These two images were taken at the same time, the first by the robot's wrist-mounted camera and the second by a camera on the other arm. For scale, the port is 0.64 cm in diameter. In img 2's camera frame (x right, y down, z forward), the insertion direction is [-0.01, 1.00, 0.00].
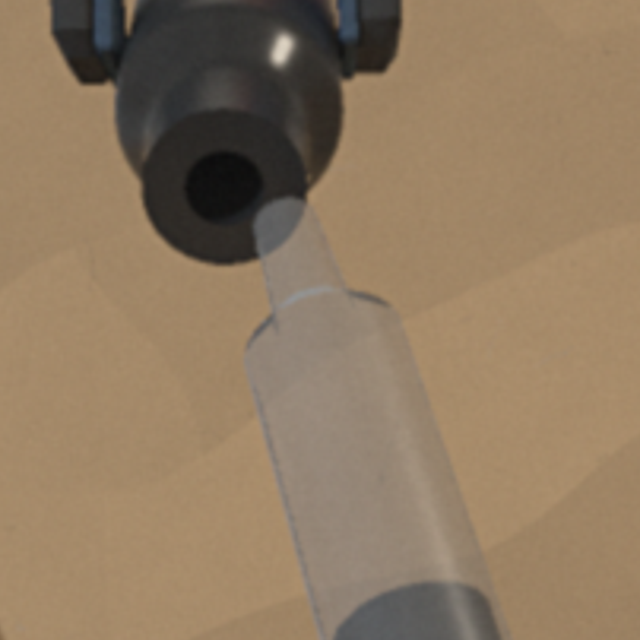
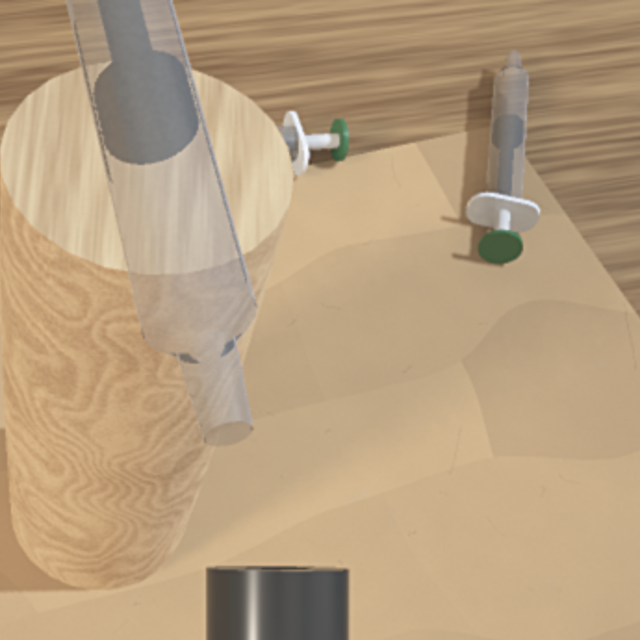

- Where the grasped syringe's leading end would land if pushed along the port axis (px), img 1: (284, 163)
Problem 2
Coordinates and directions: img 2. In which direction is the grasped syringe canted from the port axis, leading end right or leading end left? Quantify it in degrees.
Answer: 13° right
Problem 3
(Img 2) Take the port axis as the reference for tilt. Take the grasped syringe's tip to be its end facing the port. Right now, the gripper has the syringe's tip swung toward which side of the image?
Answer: Right
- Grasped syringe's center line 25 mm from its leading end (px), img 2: (173, 217)
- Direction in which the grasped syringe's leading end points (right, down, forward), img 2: [0.18, 0.90, -0.40]
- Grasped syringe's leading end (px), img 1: (285, 221)
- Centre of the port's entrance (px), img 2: (277, 568)
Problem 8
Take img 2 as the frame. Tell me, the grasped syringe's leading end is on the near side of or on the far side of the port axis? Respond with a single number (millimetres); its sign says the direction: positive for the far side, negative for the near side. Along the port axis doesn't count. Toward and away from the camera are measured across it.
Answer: -2.3
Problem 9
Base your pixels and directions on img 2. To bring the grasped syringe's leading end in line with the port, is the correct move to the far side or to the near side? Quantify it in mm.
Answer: 2.3 mm to the far side
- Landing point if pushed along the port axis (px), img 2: (227, 568)
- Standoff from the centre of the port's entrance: 12.3 mm
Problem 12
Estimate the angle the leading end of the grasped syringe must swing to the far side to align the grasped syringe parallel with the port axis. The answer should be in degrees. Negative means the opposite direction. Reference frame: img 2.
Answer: 23
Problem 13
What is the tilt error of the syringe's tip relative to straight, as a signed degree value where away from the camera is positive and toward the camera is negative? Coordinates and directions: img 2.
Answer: -23°
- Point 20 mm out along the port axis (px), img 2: (278, 353)
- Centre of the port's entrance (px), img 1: (224, 188)
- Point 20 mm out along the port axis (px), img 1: (218, 289)
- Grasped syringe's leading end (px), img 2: (228, 434)
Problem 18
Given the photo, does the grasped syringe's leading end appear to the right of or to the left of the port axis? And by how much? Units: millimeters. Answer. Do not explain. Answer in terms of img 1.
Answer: 4.7 mm right
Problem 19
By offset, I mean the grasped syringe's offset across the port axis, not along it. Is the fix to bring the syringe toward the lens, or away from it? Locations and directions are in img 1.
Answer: Away from the lens, 2.2 mm.
